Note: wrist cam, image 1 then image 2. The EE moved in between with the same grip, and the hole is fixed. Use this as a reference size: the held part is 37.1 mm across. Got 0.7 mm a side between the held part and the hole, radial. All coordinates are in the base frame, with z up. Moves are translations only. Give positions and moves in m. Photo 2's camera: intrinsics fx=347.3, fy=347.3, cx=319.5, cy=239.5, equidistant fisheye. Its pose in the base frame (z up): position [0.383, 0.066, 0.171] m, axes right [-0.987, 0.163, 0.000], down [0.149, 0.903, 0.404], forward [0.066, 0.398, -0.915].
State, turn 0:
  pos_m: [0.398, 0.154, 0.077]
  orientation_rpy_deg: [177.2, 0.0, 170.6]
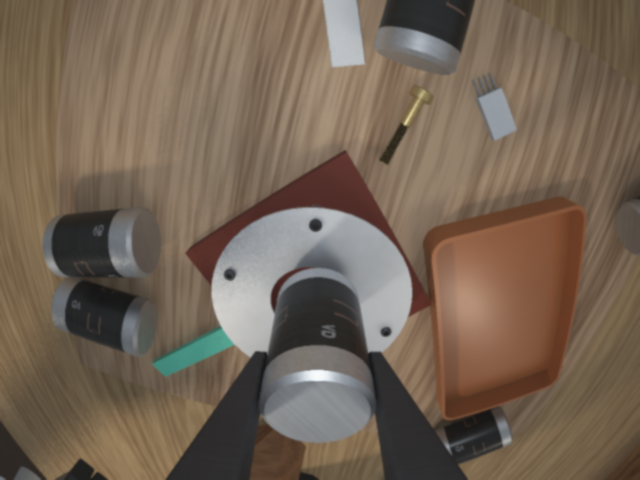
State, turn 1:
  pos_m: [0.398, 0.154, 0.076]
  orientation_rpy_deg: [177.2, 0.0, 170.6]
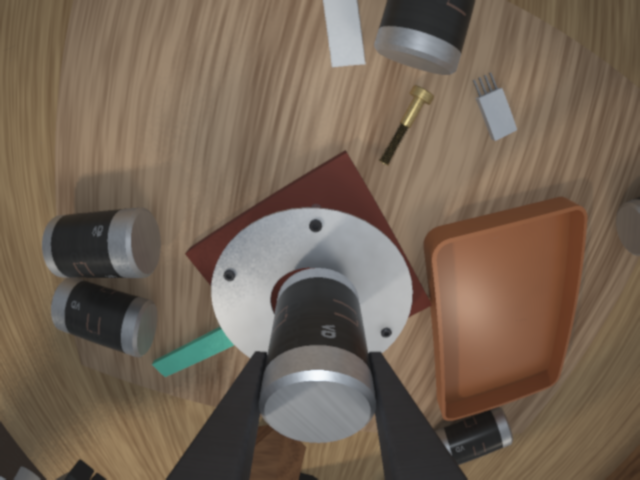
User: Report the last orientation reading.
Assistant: [177.2, 0.0, 170.6]
